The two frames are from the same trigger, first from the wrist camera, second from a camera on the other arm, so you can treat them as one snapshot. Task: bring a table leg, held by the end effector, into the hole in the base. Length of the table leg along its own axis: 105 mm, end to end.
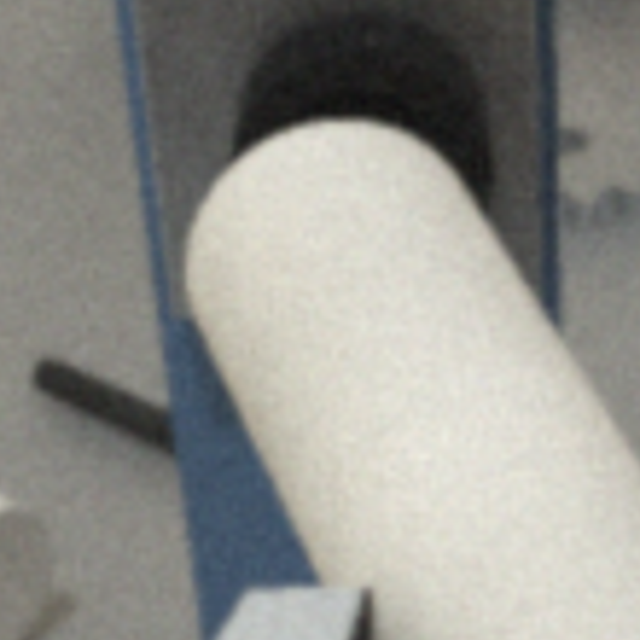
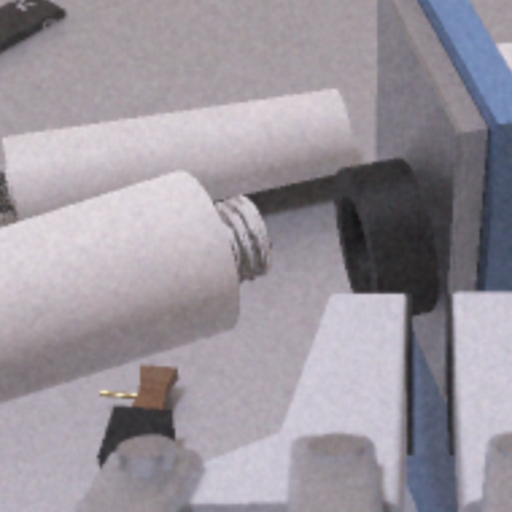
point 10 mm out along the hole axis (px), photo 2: x=303, y=257
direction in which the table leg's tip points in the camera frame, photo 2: [0.84, -0.28, 0.47]
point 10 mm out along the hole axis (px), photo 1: x=361, y=218

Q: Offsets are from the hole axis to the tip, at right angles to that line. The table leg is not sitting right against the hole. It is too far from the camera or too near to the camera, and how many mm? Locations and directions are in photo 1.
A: Too near to the camera, by 3.1 mm.

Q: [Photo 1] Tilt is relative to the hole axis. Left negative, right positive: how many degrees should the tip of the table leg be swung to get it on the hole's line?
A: 14°

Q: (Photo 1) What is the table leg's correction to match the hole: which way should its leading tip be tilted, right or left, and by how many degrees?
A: Right, 14 degrees
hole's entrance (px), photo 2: x=355, y=246
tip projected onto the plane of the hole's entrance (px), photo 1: x=320, y=147

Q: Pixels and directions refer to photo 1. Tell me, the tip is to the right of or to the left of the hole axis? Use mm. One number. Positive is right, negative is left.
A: -4.9

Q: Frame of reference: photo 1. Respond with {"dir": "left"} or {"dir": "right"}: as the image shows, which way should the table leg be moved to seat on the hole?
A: {"dir": "right"}

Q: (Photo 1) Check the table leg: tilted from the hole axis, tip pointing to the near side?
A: no

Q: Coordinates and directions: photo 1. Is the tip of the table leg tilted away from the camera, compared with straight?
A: Yes
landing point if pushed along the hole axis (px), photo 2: x=348, y=216
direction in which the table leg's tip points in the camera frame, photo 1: [-0.31, -0.46, 0.83]
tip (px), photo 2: x=253, y=235
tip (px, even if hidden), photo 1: x=314, y=225
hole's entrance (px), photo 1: x=362, y=175
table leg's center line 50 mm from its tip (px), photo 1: x=435, y=443

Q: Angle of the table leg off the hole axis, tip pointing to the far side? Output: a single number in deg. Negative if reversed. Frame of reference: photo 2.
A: 14

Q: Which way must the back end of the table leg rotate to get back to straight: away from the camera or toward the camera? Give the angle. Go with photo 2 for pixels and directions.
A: Away from the camera, 14°
